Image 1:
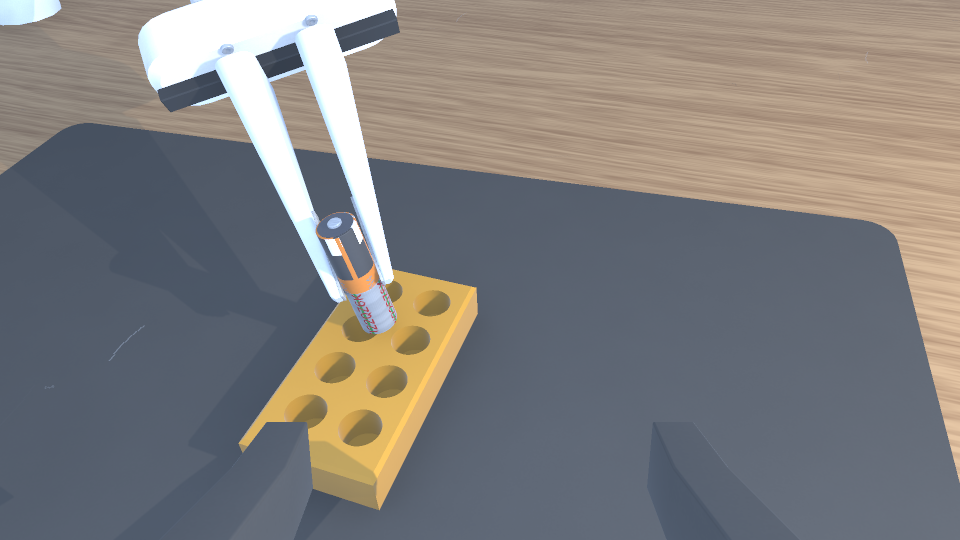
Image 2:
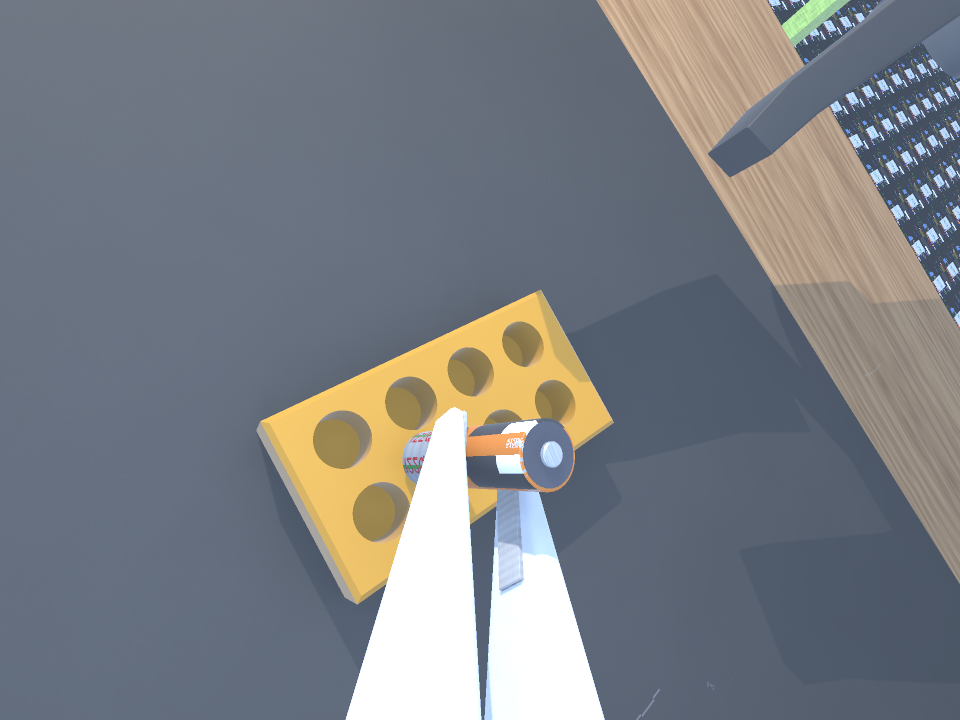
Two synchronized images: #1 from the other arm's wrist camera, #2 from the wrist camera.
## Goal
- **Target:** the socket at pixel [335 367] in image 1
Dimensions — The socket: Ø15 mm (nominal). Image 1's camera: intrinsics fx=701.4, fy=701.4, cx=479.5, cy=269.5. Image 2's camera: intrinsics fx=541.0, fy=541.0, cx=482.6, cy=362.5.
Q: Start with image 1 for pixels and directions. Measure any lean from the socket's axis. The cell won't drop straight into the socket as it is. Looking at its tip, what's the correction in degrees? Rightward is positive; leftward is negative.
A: -10°
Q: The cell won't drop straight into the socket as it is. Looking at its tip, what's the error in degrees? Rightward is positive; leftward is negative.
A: +10°
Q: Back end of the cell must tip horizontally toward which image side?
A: Right
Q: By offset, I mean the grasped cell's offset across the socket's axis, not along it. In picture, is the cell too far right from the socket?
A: Yes
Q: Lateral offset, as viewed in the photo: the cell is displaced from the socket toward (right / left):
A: Right
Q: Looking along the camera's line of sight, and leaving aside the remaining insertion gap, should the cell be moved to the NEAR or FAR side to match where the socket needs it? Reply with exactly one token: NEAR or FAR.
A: NEAR
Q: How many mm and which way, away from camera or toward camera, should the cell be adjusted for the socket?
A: 17 mm toward the camera.
